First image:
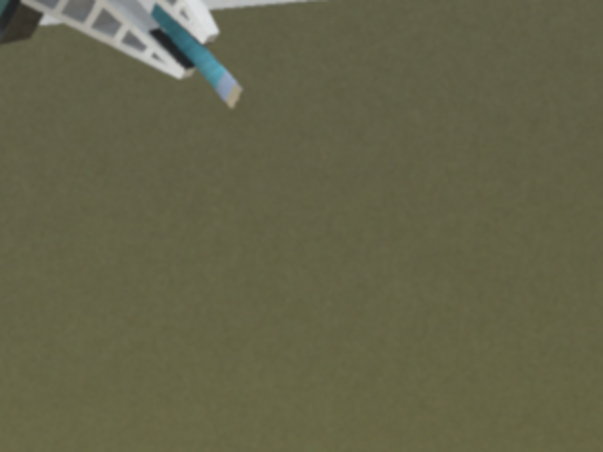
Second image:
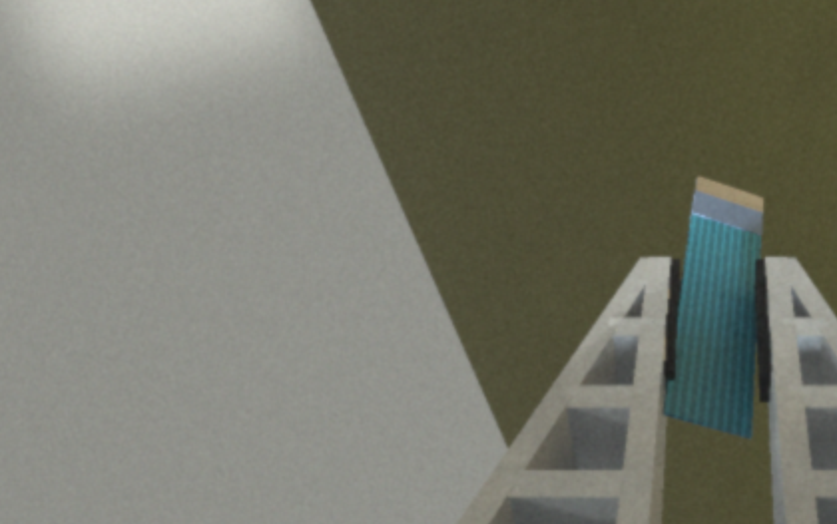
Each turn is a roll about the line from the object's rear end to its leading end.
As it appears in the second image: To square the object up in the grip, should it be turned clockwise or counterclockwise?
Counterclockwise
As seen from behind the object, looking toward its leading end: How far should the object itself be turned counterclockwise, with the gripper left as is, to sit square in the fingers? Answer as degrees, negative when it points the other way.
20
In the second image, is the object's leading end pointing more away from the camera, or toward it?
Away
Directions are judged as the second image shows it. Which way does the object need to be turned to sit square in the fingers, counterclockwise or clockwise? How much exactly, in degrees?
Counterclockwise, 20°
